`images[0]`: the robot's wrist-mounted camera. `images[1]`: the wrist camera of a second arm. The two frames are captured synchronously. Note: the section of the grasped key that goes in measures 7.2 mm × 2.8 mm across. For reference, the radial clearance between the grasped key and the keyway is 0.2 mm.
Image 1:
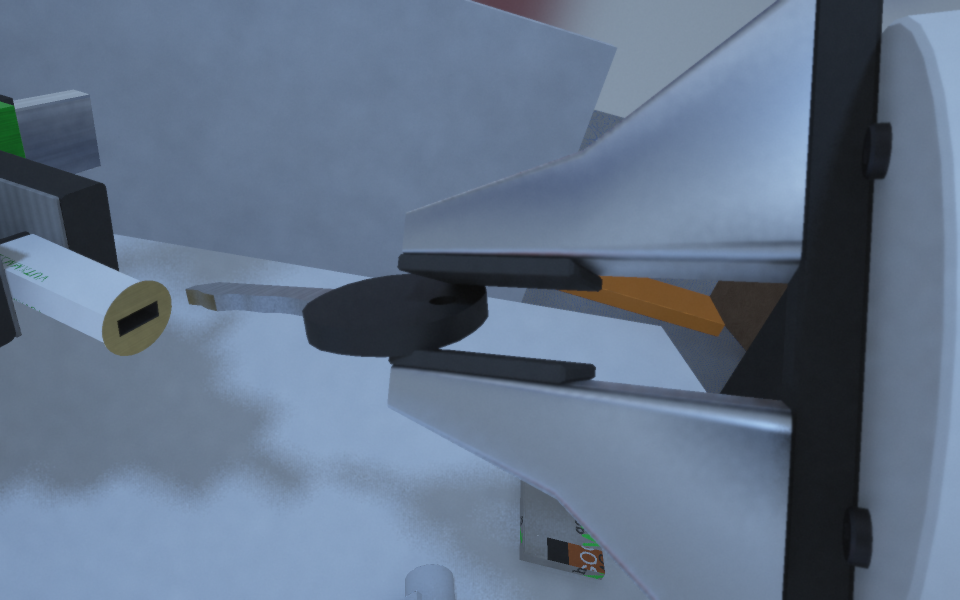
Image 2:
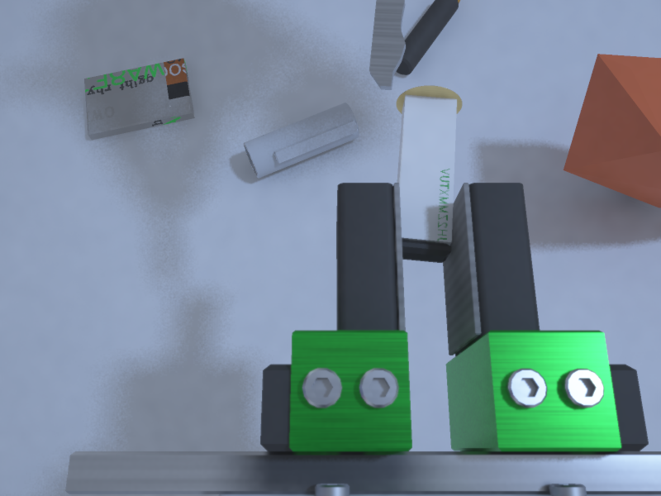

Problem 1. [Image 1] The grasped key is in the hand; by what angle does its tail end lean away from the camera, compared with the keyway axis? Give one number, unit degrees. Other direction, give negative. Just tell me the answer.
-14

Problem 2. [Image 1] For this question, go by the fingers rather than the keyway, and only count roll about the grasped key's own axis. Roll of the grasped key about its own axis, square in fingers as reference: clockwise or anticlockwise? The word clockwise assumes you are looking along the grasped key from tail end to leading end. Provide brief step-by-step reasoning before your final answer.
Across its leading end, its midline runs from (190, 287) to (194, 302)
Square in the fingers, that would run from (193, 286) to (191, 302)
So it's rolled about 23° anticlockwise
Answer: anticlockwise

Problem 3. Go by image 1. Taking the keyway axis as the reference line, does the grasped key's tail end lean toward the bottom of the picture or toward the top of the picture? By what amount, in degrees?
13° up

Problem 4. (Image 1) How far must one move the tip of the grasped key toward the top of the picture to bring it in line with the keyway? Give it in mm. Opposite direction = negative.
-7.1

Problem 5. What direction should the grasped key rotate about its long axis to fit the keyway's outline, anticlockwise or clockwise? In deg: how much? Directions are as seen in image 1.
7° anticlockwise

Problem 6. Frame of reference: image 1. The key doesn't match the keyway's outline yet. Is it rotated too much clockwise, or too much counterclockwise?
It's rotated too much clockwise.

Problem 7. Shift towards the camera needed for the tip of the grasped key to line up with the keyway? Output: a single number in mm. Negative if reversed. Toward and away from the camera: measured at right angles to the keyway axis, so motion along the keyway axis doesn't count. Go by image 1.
5.5

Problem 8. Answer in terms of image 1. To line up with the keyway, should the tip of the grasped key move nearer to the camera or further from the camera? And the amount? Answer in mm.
5.5 mm nearer
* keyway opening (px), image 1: (138, 318)
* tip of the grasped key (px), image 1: (192, 294)
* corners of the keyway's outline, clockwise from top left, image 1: (116, 320), (157, 300), (158, 315), (119, 337)
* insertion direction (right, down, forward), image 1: [-0.91, -0.35, 0.24]
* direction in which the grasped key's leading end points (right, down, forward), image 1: [-0.91, -0.06, 0.40]
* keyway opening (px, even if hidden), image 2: (428, 104)
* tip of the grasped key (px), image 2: (386, 88)
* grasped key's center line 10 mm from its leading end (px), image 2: (391, 38)
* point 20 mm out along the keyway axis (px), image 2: (433, 23)
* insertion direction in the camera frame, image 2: [-0.10, 0.94, -0.32]
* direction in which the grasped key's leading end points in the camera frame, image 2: [-0.10, 0.99, 0.01]
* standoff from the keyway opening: 2.3 mm
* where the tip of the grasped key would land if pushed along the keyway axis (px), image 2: (385, 98)
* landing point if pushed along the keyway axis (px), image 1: (181, 290)
